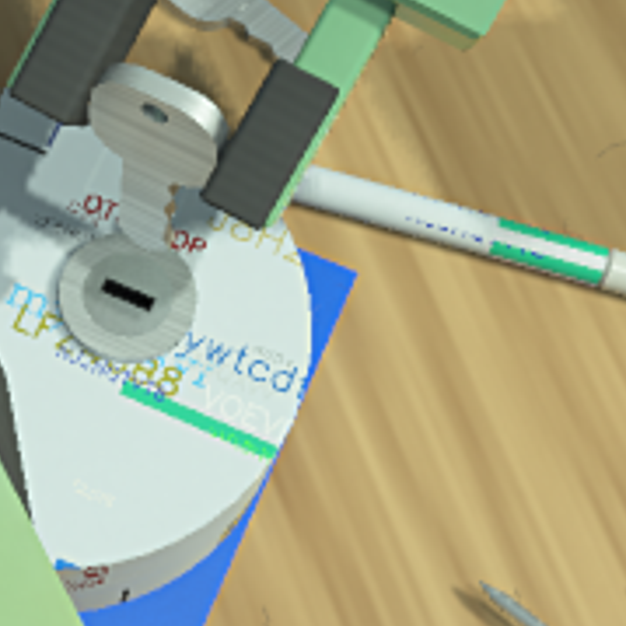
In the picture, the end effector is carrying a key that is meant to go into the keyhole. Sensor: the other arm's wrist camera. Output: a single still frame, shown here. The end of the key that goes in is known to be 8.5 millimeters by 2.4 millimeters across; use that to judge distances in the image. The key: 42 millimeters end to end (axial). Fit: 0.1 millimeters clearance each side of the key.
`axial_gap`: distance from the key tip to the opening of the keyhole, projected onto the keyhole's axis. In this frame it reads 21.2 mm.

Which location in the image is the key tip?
(146, 240)
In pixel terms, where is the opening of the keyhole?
(127, 294)
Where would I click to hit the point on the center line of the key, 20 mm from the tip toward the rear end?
(153, 173)
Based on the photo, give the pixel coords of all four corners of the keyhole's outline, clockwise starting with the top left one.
(106, 277), (156, 298), (149, 312), (99, 290)
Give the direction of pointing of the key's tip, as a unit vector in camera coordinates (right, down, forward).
[0.09, 0.44, 0.89]
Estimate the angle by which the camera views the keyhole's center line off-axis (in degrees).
22
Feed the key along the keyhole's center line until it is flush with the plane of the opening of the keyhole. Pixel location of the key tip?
(134, 293)
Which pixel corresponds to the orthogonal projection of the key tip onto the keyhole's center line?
(138, 241)
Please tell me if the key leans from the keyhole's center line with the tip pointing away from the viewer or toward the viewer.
toward
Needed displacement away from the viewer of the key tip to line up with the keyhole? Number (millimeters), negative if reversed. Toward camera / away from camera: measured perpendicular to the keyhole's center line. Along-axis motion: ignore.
-0.5
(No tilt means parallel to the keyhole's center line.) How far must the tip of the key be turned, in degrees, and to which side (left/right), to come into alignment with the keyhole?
3 degrees, left
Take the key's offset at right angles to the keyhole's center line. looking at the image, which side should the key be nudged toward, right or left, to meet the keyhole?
left
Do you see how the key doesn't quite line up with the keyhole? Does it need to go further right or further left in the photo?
It needs to go further left.
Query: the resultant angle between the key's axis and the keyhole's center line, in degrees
5
